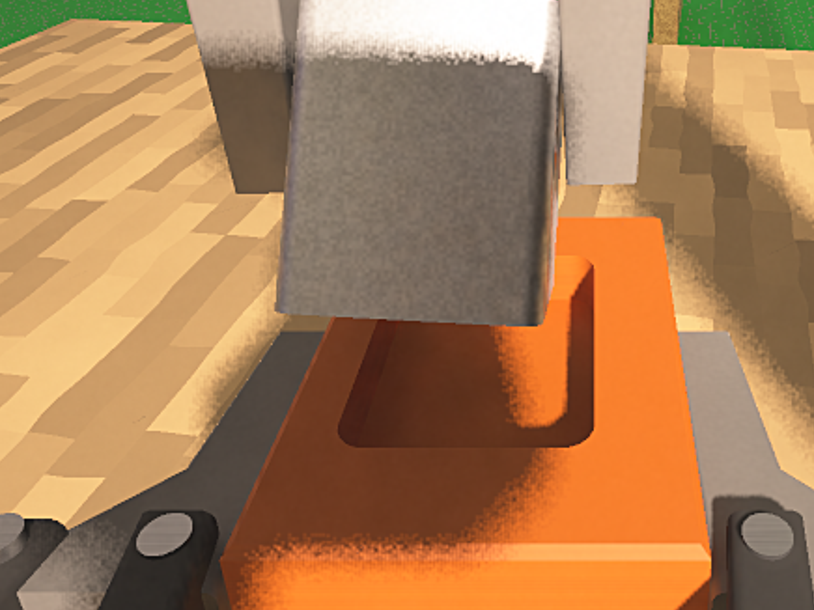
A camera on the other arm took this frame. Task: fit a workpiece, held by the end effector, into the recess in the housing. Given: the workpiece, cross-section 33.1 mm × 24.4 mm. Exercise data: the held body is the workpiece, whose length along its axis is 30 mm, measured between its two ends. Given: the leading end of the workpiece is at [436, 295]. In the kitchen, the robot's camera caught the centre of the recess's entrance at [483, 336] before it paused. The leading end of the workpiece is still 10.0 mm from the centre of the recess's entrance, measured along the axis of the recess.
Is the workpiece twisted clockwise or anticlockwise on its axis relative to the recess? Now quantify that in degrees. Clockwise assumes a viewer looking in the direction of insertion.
0.0°
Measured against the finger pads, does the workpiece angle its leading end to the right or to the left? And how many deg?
4.8° left
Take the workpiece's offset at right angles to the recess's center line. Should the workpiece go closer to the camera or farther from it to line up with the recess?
Farther
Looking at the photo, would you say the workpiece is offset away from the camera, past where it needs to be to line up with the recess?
No
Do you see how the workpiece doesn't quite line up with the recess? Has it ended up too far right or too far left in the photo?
It's ended up too far left.
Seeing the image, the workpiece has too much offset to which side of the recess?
The left
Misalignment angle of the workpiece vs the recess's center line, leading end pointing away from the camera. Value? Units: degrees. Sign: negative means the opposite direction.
-26.8
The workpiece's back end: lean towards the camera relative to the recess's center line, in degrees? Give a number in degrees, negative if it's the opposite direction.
-26.8
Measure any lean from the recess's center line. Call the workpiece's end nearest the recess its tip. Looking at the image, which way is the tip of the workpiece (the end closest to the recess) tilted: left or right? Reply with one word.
left
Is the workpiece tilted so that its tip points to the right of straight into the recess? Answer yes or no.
no
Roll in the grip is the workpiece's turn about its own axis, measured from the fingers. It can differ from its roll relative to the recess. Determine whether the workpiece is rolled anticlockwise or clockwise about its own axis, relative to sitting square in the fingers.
Anticlockwise
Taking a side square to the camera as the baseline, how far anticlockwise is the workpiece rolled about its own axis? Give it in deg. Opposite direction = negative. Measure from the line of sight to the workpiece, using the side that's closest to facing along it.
-9.1
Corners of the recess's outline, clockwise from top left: [402, 255], [594, 255], [595, 448], [329, 448]
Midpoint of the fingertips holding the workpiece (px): [448, 162]
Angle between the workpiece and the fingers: 21.3°
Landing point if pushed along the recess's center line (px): [443, 369]
